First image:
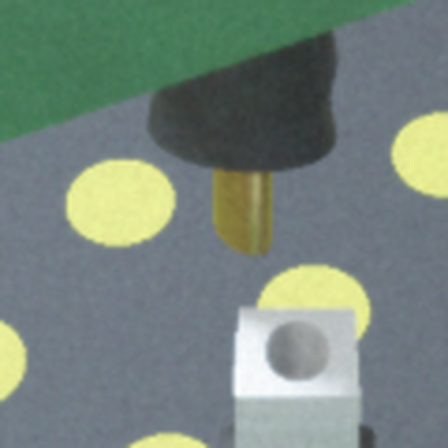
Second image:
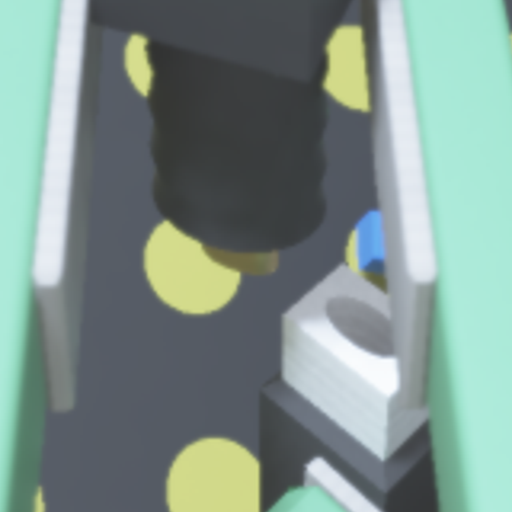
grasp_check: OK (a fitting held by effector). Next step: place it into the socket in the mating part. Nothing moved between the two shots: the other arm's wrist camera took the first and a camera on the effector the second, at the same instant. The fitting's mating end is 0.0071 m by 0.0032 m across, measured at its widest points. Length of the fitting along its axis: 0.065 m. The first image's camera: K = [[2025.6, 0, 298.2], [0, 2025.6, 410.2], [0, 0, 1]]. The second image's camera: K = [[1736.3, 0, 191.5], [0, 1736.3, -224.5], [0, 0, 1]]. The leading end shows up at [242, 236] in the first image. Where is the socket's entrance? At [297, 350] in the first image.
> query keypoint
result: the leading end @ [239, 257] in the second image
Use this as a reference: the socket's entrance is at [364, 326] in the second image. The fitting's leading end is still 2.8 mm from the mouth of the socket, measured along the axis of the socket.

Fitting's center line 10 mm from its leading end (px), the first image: [241, 97]
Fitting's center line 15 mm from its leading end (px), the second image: [237, 133]
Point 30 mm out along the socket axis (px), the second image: [378, 69]
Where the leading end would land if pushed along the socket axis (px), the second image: [239, 278]
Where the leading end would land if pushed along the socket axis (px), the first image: [242, 272]
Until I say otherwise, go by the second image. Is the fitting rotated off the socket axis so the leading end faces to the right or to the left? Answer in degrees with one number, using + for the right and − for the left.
0
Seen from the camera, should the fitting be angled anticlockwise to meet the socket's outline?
No
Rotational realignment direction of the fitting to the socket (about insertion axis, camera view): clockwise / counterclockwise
clockwise
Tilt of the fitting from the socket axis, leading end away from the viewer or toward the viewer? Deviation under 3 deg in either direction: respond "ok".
ok
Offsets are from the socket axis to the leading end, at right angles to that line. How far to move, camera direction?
5 mm toward the camera.
